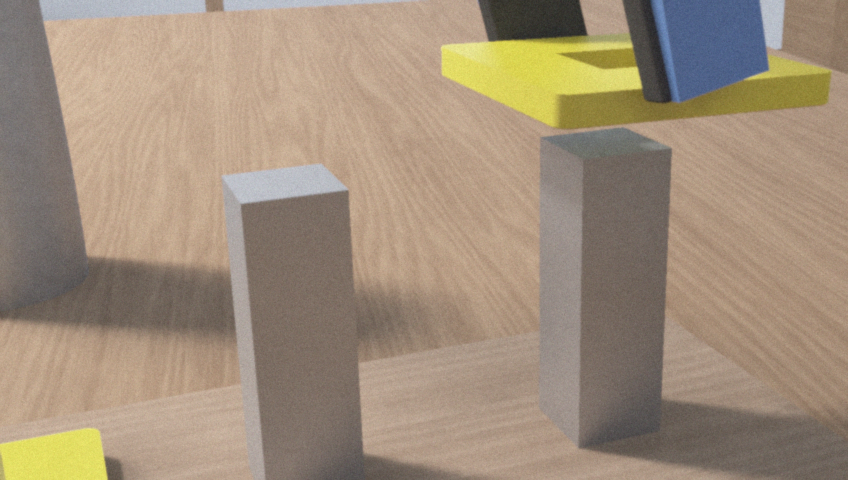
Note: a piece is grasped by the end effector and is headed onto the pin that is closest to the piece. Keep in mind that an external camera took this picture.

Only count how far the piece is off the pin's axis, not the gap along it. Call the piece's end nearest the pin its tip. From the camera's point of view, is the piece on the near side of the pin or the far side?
The near side.
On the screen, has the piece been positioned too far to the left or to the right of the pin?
It has been positioned too far to the right.
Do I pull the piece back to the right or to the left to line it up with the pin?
left
